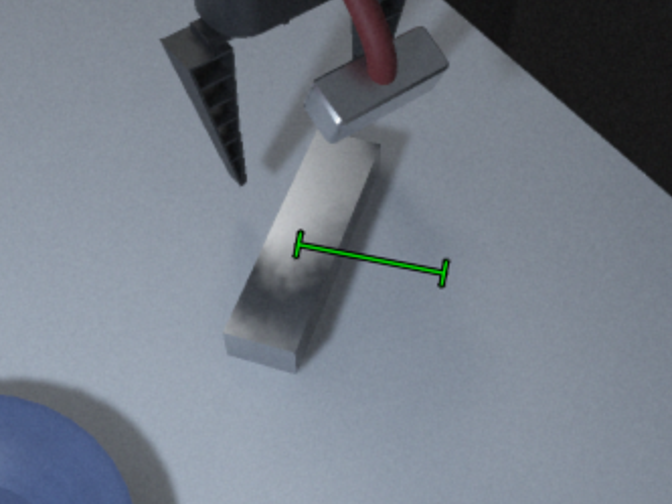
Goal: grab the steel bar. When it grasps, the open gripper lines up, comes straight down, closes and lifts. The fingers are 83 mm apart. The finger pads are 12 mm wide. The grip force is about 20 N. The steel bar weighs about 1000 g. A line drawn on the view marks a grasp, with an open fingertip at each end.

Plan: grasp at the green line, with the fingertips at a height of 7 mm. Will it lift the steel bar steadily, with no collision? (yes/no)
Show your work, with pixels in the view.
Open fingertips: [298, 244] and [444, 273]
Way in: a finger hits the steel bar at [299, 219].
Answer: no
